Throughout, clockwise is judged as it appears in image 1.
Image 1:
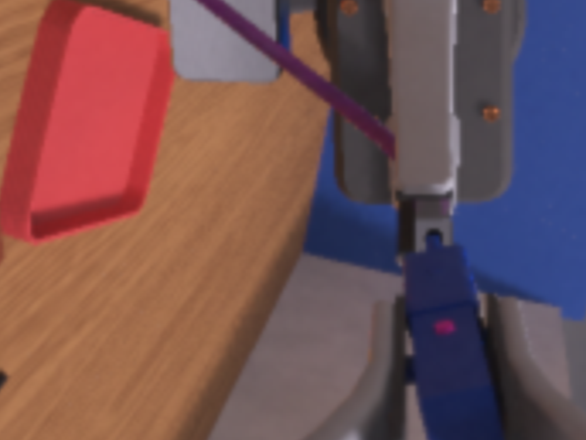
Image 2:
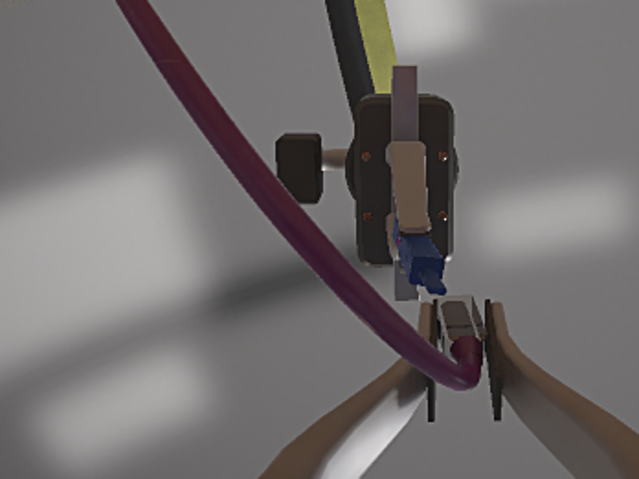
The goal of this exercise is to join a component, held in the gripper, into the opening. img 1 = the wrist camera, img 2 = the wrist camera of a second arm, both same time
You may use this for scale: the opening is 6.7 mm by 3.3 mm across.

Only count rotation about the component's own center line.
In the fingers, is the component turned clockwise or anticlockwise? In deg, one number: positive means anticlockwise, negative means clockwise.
11
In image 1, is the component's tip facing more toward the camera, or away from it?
away
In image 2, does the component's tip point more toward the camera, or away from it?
toward
